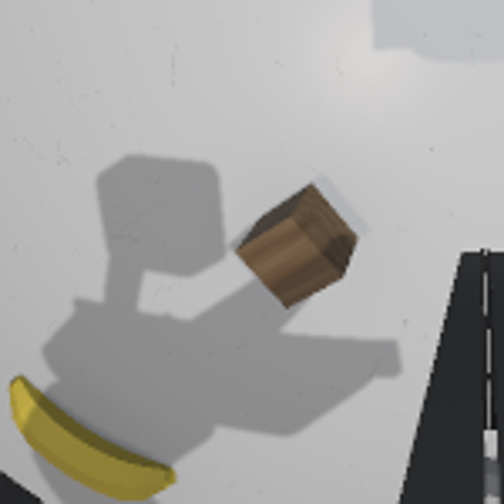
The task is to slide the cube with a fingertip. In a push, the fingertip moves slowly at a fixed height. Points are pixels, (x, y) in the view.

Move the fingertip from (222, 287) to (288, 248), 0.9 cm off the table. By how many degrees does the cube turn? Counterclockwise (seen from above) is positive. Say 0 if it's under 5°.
0
